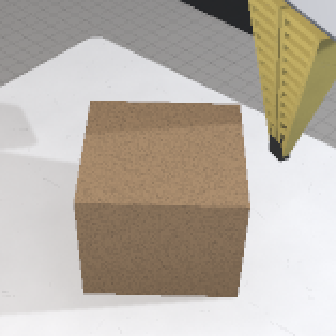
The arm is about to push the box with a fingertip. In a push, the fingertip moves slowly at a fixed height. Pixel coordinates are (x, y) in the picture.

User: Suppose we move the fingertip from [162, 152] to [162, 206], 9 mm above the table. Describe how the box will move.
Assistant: It slides along with almost no turn.
